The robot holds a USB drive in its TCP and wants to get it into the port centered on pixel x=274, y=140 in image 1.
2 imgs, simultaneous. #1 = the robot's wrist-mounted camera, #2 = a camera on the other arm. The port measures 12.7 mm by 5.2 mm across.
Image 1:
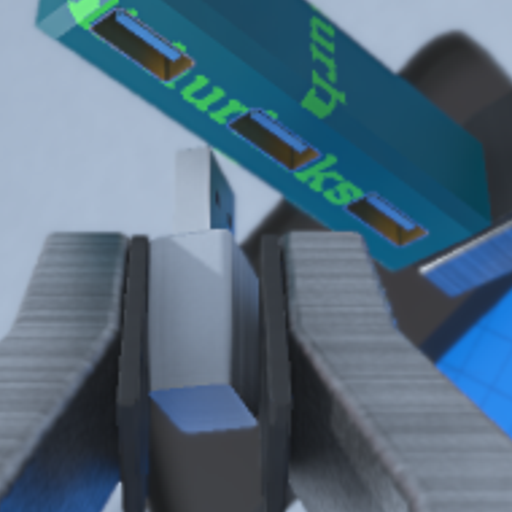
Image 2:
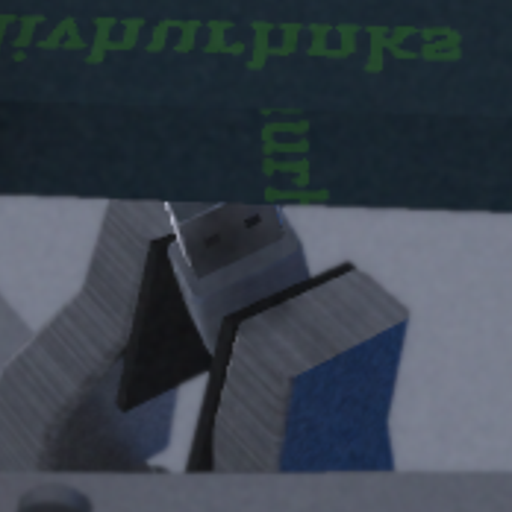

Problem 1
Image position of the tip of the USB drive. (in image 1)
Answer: [205, 172]
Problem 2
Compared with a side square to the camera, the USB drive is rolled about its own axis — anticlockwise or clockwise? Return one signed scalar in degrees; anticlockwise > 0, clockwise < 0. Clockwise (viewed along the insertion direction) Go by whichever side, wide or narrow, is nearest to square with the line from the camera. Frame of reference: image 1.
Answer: 16
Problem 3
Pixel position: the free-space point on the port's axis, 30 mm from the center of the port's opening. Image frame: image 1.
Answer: [273, 338]
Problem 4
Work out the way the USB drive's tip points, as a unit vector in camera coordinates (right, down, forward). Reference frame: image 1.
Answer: [-0.01, -0.86, 0.50]
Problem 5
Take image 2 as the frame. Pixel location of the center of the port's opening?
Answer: [299, 151]
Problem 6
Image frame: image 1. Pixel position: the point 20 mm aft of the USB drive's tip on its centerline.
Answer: [205, 322]
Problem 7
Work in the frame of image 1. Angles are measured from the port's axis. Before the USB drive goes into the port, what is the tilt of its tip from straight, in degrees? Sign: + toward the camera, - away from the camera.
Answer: +7°
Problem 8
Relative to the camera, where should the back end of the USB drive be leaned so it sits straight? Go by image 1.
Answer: Toward the camera
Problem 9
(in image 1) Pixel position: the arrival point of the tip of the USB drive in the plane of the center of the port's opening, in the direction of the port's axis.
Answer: [208, 110]
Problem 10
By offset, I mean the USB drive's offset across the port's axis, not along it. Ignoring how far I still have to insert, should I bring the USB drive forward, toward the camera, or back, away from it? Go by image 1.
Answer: I should bring it back.
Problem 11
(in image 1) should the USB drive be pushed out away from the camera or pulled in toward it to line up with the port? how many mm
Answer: pushed out away from the camera, 5.5 mm
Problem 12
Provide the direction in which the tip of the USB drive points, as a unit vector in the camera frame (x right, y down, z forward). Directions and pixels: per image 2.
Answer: [-0.13, -0.72, -0.68]
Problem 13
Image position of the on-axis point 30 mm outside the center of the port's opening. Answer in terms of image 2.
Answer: [303, 308]
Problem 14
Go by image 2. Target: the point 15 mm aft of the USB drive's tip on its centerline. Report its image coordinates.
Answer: [238, 259]
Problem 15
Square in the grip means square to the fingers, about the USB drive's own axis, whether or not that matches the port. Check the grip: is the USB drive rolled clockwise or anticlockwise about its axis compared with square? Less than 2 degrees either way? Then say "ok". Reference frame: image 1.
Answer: anticlockwise
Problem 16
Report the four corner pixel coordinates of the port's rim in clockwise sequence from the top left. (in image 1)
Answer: [226, 125], [256, 107], [321, 154], [291, 170]
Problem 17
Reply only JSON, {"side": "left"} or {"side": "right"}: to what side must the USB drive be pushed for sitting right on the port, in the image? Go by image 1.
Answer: {"side": "right"}
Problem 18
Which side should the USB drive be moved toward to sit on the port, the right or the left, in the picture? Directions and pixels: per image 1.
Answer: right
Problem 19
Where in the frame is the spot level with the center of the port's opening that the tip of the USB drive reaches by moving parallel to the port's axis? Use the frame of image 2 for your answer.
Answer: [212, 132]
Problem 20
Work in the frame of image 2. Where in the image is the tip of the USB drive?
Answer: [216, 189]
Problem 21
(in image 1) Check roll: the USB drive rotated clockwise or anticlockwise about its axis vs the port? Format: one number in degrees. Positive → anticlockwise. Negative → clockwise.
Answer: -29
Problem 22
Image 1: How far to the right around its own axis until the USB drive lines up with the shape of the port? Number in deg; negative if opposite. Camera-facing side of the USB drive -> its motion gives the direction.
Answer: -29
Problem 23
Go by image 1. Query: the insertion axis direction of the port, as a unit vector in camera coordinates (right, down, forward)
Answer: [0.03, -0.79, 0.61]
